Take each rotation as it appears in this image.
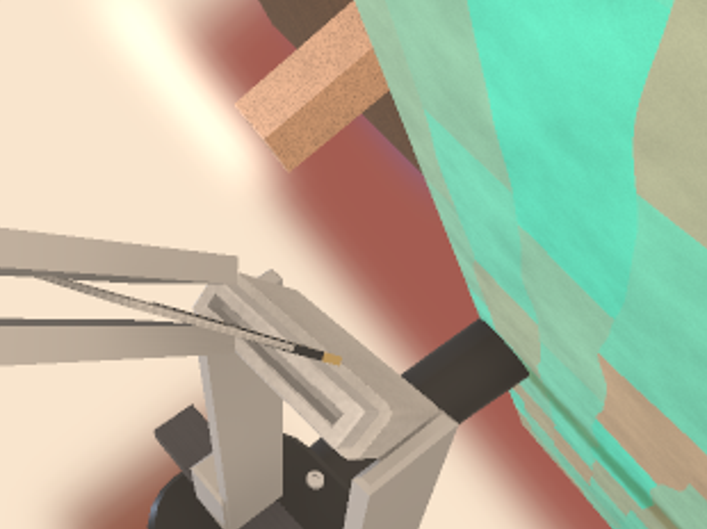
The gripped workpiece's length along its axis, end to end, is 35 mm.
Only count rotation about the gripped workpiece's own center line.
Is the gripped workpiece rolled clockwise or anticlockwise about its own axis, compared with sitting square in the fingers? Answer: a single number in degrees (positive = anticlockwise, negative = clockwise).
-10
